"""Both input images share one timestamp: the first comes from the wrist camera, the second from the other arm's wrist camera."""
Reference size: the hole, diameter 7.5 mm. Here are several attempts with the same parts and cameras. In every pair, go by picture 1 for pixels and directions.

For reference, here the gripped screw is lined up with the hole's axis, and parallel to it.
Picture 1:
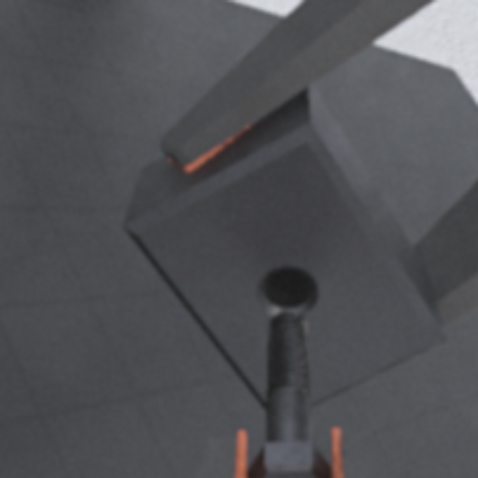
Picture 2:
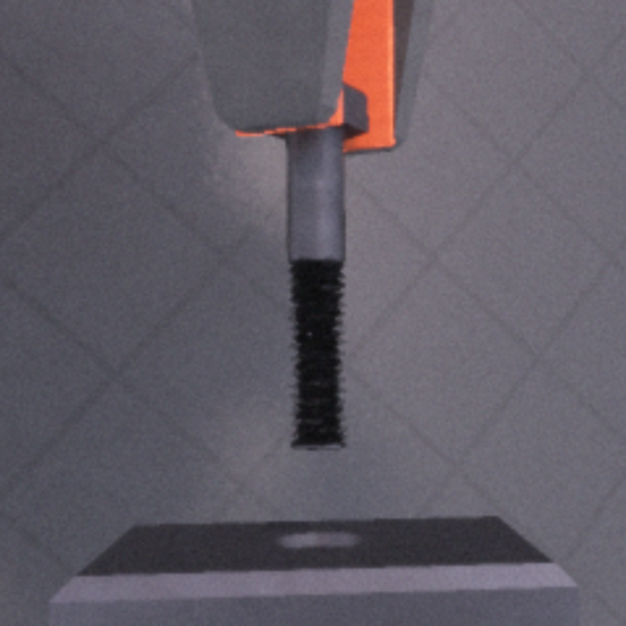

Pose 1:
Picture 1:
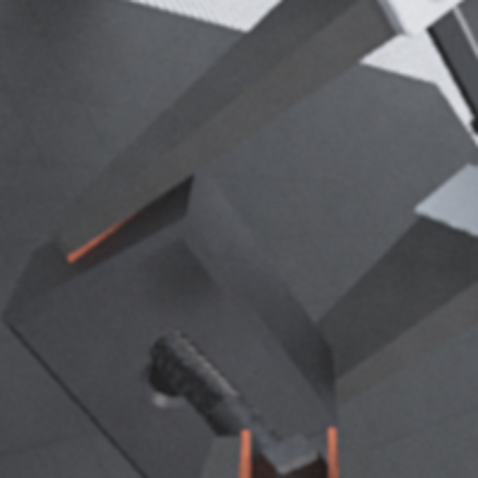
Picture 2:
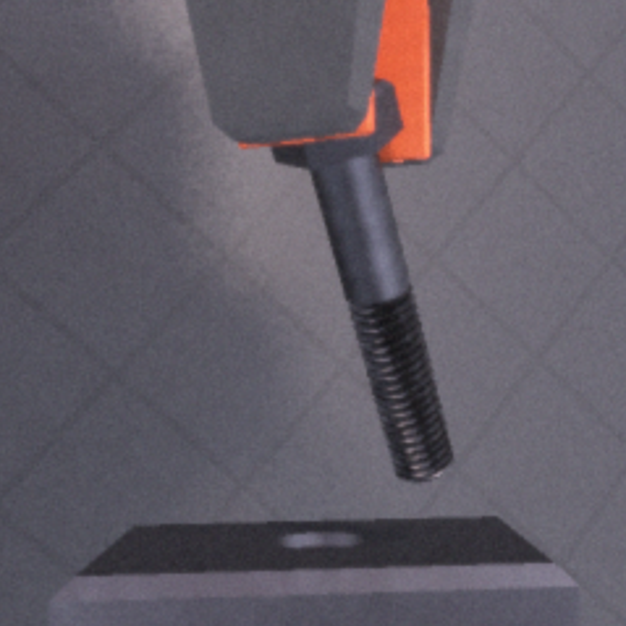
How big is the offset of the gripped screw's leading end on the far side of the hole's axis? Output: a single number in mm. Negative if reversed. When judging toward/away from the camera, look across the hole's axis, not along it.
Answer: -12.2

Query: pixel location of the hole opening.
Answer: (171, 382)

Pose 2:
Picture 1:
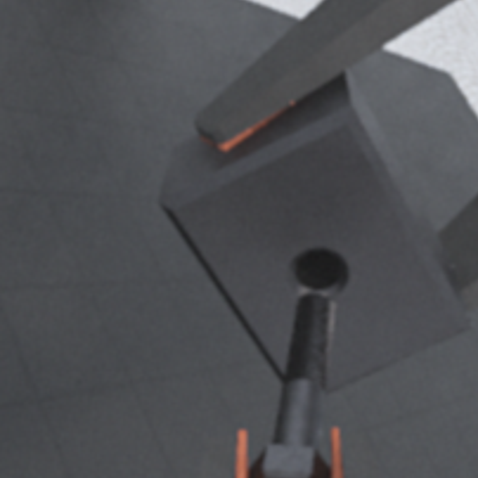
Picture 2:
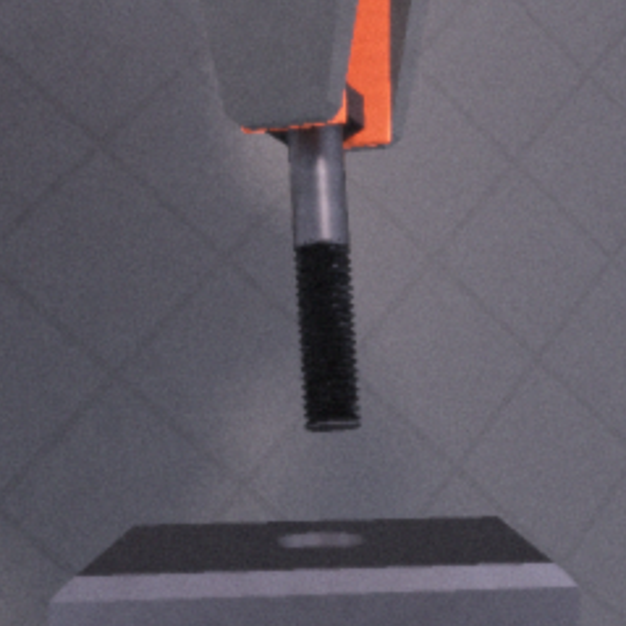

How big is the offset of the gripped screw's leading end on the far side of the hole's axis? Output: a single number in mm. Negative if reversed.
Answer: -1.3

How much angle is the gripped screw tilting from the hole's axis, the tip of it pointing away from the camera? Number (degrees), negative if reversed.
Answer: -6

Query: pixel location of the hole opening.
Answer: (318, 274)

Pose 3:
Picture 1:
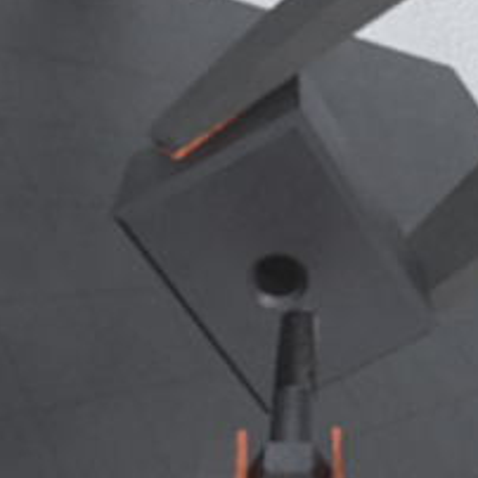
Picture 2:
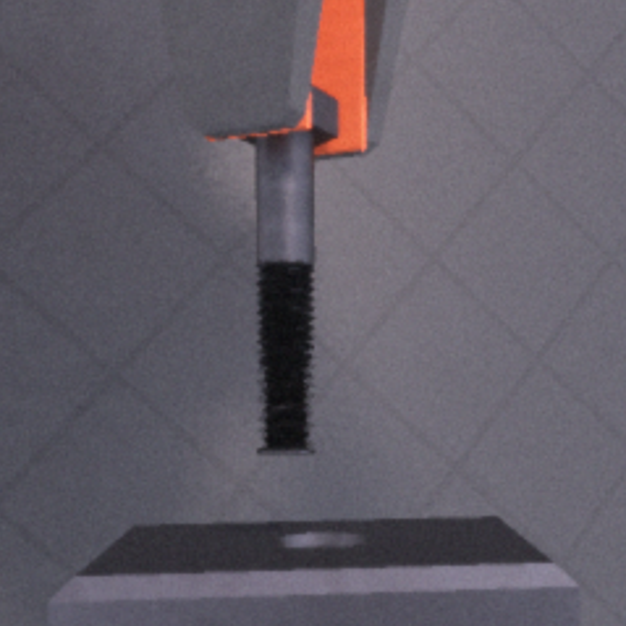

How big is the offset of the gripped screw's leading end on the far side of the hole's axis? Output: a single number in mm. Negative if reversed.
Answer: 1.9

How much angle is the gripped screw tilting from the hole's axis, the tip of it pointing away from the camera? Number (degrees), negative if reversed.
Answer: -1

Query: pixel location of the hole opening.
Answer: (277, 280)

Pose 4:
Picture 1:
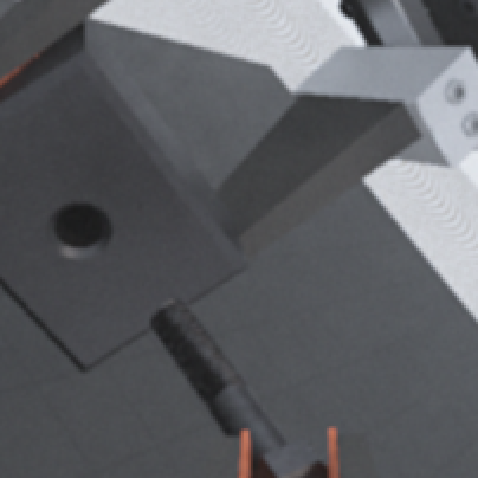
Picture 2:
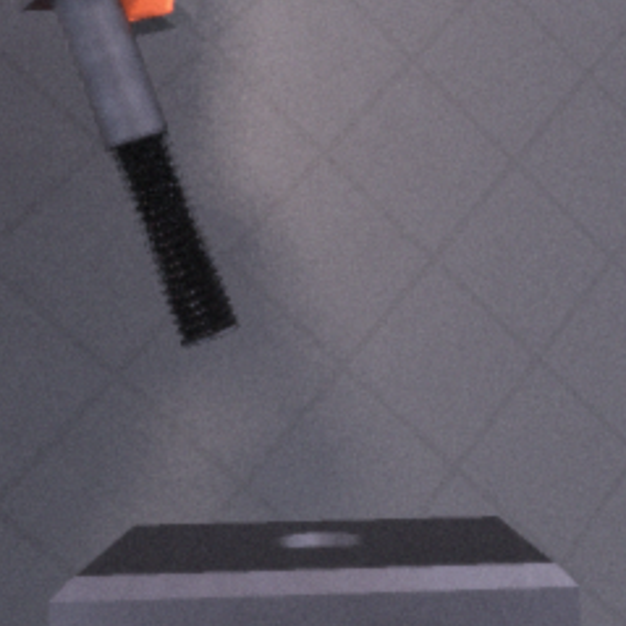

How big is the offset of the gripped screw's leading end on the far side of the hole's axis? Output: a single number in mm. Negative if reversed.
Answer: 4.6

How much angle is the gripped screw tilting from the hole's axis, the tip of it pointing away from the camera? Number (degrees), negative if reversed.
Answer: -11

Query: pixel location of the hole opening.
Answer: (79, 230)

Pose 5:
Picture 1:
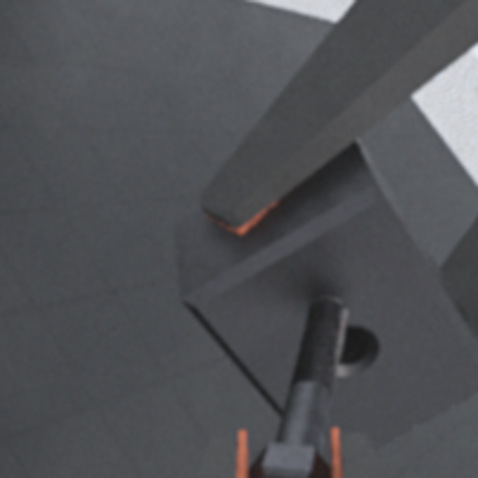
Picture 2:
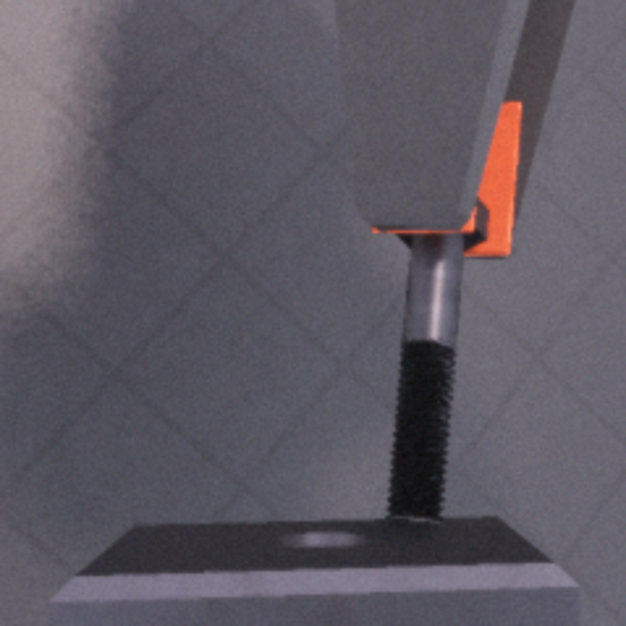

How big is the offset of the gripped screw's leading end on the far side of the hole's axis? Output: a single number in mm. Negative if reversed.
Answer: -9.4

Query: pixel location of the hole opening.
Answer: (348, 351)
